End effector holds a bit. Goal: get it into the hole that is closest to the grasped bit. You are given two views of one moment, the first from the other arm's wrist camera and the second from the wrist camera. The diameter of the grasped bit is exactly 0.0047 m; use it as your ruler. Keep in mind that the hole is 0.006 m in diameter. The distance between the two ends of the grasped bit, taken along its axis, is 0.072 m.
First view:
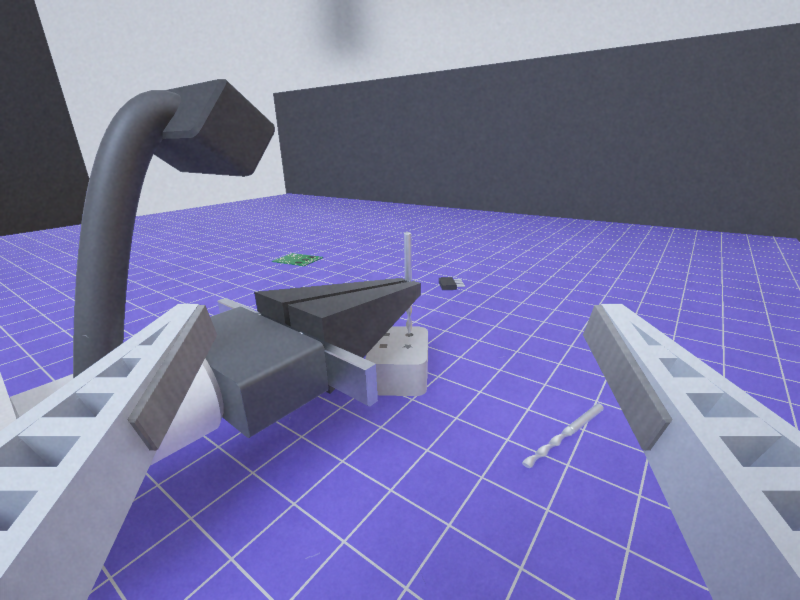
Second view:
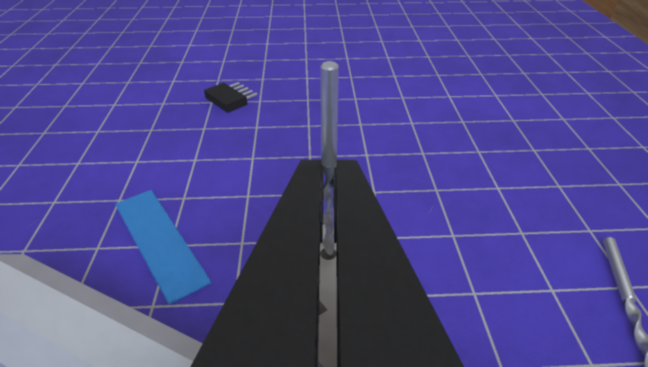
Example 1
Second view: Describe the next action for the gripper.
It's lined up and straight, so slide it straight in.
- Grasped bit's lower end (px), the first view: (409, 332)
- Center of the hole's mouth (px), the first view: (409, 334)
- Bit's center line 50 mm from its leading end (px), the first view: (408, 265)
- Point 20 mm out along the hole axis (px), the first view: (408, 308)
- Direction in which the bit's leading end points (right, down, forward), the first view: [0.02, 0.92, 0.38]
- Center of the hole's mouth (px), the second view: (328, 253)
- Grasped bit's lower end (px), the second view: (328, 250)
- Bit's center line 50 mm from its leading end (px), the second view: (329, 134)
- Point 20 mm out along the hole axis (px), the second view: (328, 213)
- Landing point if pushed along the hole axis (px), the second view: (328, 253)
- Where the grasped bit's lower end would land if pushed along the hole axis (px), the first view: (409, 334)
